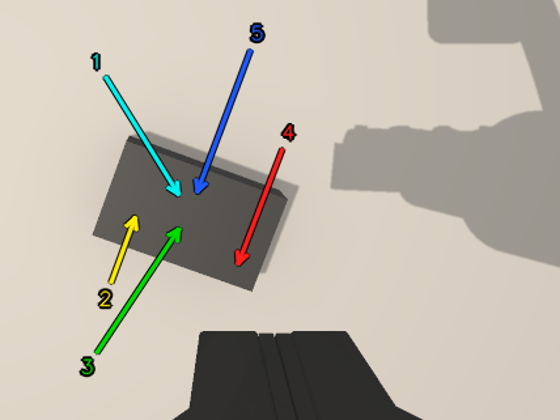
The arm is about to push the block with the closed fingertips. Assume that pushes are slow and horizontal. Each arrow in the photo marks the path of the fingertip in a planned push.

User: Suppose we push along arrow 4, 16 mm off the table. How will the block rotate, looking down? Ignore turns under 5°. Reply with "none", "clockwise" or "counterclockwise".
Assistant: clockwise
